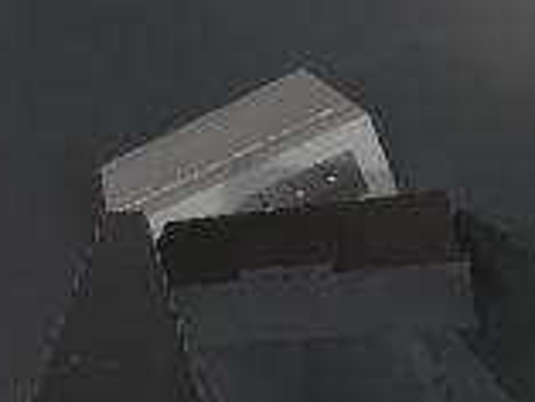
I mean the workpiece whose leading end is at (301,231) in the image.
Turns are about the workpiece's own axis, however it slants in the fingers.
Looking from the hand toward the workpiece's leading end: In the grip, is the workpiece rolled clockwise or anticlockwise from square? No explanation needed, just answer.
Anticlockwise

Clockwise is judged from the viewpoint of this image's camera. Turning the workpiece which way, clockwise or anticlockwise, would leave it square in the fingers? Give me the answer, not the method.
Clockwise

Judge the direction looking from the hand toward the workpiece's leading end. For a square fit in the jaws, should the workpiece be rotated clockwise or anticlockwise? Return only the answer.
Clockwise
